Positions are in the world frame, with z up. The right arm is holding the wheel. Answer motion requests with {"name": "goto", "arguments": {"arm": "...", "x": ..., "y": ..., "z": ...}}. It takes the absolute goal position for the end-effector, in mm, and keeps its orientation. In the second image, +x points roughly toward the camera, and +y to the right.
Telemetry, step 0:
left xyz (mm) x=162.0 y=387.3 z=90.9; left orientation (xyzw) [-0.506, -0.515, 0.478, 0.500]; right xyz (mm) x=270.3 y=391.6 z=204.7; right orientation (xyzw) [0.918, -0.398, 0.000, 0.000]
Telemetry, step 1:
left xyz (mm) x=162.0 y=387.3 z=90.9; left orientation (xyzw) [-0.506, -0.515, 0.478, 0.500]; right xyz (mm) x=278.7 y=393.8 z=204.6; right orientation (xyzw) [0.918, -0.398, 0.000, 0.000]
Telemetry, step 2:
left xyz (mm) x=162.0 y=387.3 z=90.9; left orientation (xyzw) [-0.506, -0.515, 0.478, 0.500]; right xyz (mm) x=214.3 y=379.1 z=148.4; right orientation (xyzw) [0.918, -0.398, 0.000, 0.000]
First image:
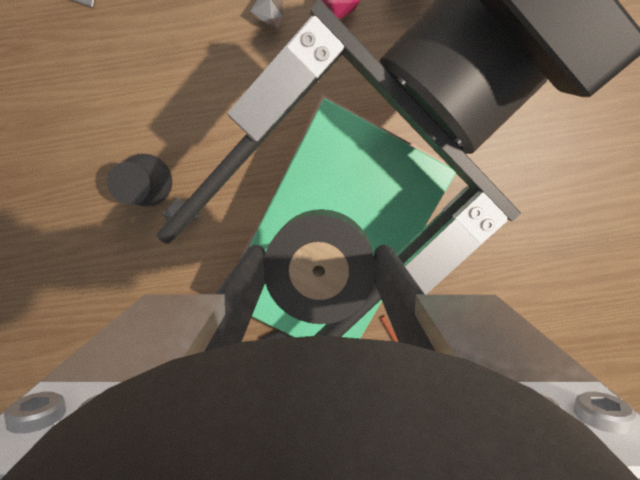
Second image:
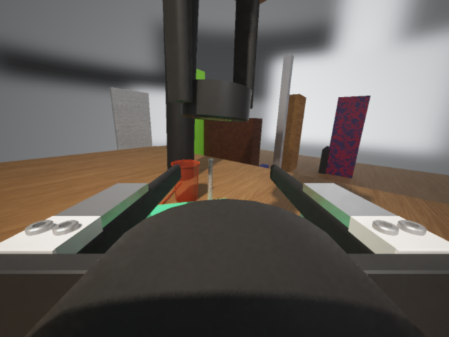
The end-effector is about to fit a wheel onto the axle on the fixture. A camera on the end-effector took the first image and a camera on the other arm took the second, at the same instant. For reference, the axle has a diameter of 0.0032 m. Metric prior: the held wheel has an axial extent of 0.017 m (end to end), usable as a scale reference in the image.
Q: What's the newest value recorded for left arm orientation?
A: [-0.506, -0.515, 0.478, 0.500]
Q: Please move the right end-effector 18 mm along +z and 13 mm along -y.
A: {"name": "goto", "arguments": {"arm": "right", "x": 214.3, "y": 366.1, "z": 166.4}}
